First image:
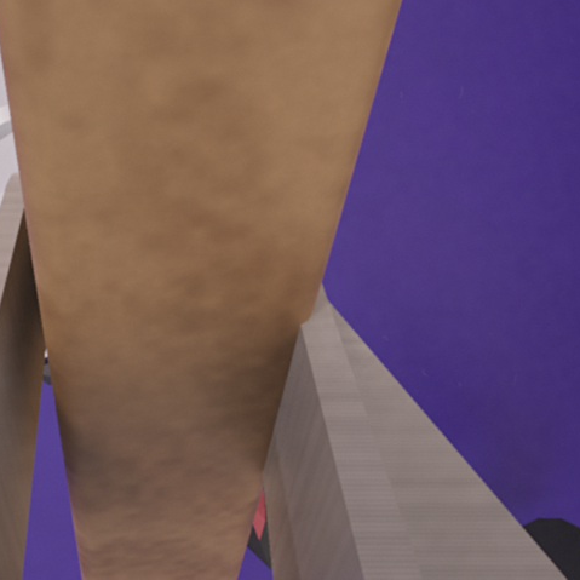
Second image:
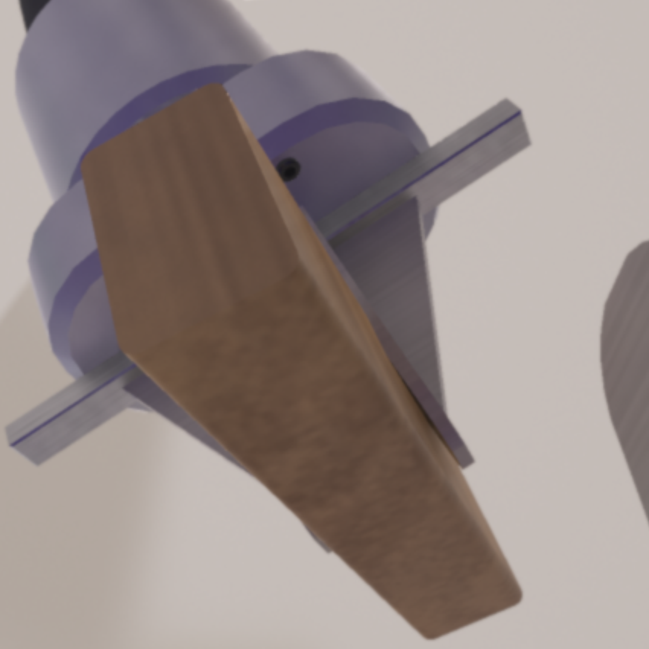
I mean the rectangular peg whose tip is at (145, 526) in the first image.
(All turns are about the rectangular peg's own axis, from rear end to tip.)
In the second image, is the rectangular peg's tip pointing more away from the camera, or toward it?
toward
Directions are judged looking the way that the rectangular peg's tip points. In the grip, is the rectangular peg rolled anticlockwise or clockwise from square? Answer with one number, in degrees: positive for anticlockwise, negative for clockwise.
8
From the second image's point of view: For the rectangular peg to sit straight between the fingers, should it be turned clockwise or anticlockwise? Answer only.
anticlockwise
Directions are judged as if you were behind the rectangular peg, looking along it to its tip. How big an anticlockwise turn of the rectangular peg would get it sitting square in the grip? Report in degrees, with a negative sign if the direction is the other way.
-8
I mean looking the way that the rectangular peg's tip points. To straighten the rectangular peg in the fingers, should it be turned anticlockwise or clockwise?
clockwise
